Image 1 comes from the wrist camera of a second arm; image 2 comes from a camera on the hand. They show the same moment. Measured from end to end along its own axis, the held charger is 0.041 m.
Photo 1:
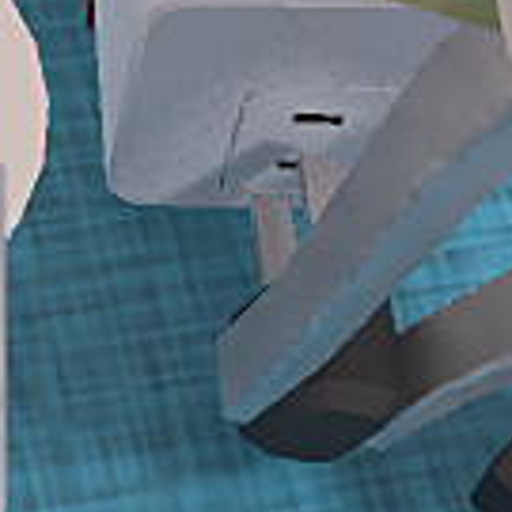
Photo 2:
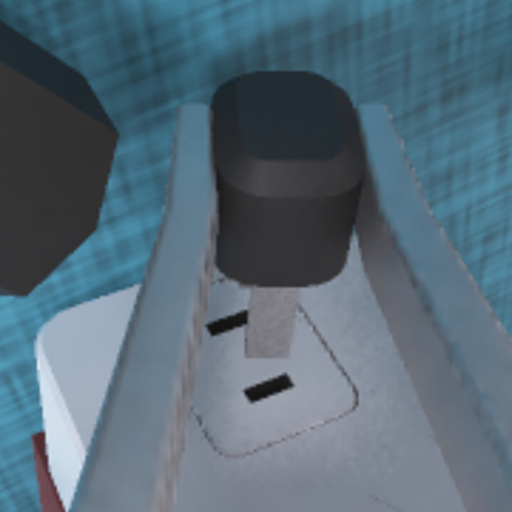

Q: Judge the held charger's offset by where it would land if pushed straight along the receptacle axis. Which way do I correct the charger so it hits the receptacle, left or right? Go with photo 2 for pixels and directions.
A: left
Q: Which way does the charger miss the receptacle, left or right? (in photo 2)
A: right
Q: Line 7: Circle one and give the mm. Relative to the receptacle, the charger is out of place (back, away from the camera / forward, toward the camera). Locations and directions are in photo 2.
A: Back, away from the camera, 2.9 mm
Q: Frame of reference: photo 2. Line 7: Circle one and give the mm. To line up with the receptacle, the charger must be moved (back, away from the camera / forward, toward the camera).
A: Forward, toward the camera, 2.9 mm
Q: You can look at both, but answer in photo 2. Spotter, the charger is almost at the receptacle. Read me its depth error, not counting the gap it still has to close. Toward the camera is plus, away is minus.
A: -2.9 mm
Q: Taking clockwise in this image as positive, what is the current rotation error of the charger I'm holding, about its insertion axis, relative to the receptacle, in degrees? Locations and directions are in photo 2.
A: +23°
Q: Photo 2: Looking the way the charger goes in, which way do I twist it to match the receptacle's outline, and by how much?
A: Counterclockwise, 23°
